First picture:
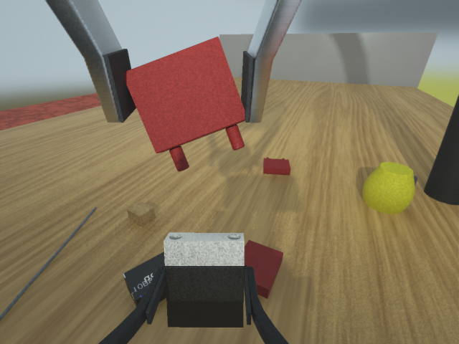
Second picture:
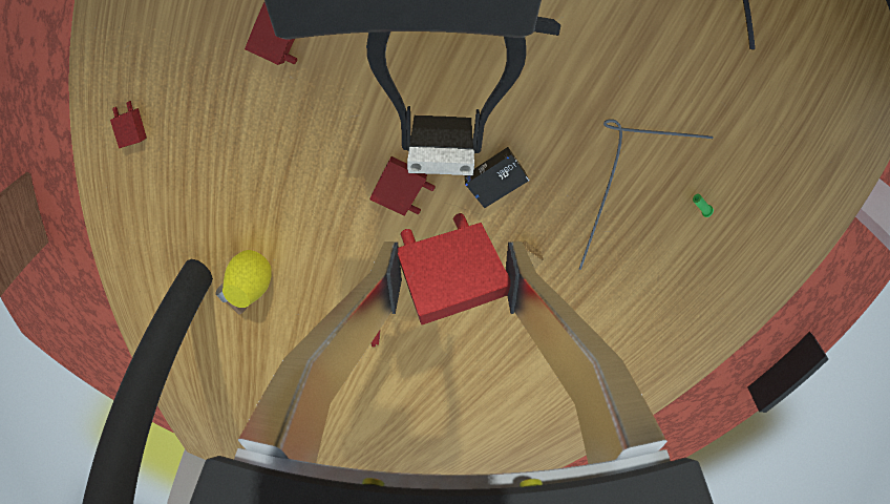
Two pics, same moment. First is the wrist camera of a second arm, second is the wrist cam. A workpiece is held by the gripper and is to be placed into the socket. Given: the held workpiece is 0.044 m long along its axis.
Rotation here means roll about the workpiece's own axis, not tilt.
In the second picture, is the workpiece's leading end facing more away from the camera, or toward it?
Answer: away
